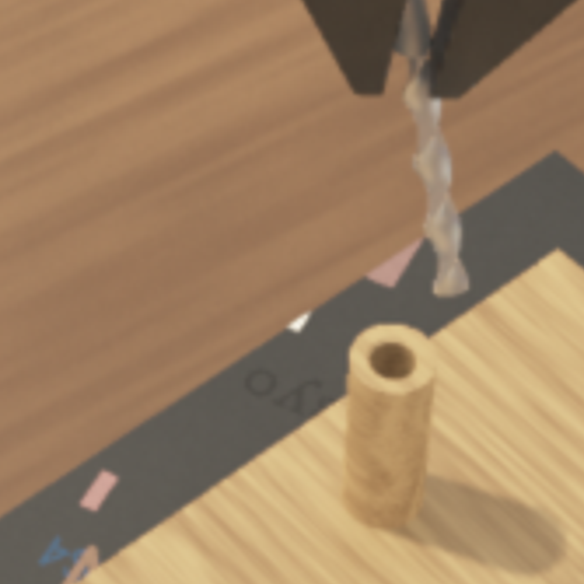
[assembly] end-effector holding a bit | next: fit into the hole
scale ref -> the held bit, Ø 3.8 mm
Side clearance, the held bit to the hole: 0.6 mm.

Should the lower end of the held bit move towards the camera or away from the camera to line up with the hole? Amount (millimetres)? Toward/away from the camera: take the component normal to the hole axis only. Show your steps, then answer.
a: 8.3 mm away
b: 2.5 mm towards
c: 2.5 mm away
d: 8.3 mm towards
Leading end at (451, 288), hole at (393, 358)
Gap along the axis ≈ 8.9 mm
Pushed straight in, it lands at (445, 344)
Its miss has a component of 18.9 px away from the camera
Scale that way ≈ 7.54 px/mm
Offset = 18.9 / 7.54 = 2.5 mm
Answer: b

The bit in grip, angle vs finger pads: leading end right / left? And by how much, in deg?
right, 12°

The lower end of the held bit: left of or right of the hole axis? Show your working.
Leading end at (451, 288), hole at (393, 358)
Gap along the axis ≈ 8.9 mm
Pushed straight in, it lands at (445, 344)
Its miss has a component of 50.7 px right
Scale that way ≈ 9.57 px/mm
Offset = 50.7 / 9.57 = 5.3 mm
Answer: right

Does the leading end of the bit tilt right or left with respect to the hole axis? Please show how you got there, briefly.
Leading end at (451, 288)
30 mm back along its center line: (419, 83)
If it were straight, that would be at (472, 81)
The difference has a component of 52.1 px left
At about 10.52 px/mm, that's 52.1 / 10.52 = 5.0 mm
Its back end leans asin(5.0 / 30) = 10° that way, so its leading end points right
Answer: right

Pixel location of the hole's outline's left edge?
(369, 356)

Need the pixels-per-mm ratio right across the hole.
9.6

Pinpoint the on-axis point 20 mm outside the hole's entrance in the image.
(403, 229)
